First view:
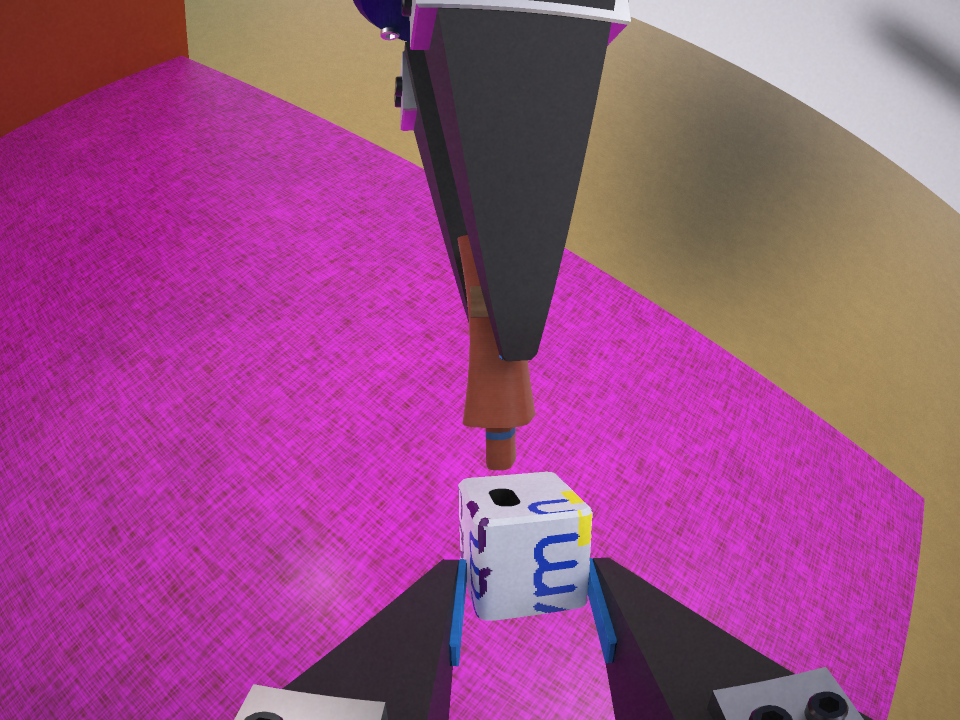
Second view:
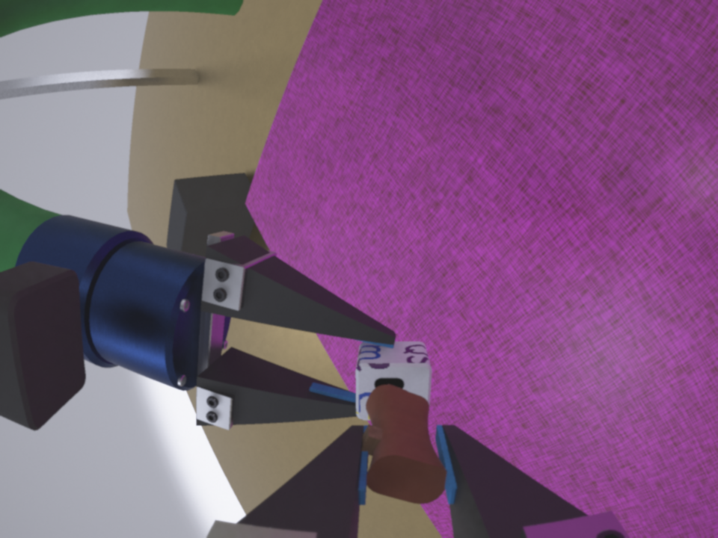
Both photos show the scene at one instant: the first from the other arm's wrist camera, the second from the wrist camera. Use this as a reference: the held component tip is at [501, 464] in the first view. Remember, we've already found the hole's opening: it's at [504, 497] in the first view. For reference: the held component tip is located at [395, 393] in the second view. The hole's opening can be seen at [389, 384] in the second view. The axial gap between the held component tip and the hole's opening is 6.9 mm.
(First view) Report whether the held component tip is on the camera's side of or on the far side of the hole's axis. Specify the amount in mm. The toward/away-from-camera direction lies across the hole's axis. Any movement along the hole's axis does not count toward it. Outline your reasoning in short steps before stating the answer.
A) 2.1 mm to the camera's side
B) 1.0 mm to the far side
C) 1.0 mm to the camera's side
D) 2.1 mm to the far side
The first view: tip at [501, 464], hole at [504, 497]
The second view: tip at [395, 393], hole at [389, 384]
Let g be the gap along the axis, d the offset away from the first view's camera, and s the offset to the right in the first view
s ≈ -0.5 mm
In the first view it looks 7.2 mm out along the axis: 0.93 g + 0.36 d = 7.2
In the second view it looks 2.2 mm across the axis (right is positive): 0.97 d - 0.25 s = 2.2
Solving: g = 6.9 mm, d = 2.1 mm
Final answer: D

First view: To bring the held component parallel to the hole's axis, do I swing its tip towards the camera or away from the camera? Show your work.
If it were straight, the held component would be seen about 73° from end-on
It's seen about 75° from end-on
Its rear end leans 75 - 73 = 2° away from the camera, so its tip points towards the camera
Final answer: Away

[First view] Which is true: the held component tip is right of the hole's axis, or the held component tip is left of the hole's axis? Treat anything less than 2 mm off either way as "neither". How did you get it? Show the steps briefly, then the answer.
Tip at [501, 464], hole at [504, 497]
Gap along the axis ≈ 6.9 mm
Pushed straight in, it lands at [501, 493]
Its miss has a component of 2.3 px left
Scale that way ≈ 4.59 px/mm
Offset = 2.3 / 4.59 = 0.5 mm
Final answer: neither

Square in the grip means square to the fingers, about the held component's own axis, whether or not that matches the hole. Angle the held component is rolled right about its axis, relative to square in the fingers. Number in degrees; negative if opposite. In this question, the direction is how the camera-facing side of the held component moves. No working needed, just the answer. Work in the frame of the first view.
-23

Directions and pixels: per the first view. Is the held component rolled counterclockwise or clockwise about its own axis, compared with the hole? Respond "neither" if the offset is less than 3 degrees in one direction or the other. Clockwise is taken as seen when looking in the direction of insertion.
Clockwise

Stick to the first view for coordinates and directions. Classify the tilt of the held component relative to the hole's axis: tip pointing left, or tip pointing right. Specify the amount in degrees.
0 degrees
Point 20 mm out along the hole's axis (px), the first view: [503, 406]
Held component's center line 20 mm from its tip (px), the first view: [499, 372]
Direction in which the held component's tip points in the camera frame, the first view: [0.03, 1.00, 0.07]
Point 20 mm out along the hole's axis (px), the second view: [390, 412]
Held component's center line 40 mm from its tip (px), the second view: [405, 462]
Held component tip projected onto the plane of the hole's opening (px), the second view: [395, 384]

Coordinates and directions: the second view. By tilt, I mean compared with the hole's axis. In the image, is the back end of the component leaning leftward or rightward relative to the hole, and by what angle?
Rightward, 2°

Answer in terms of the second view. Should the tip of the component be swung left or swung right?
It should be swung right.
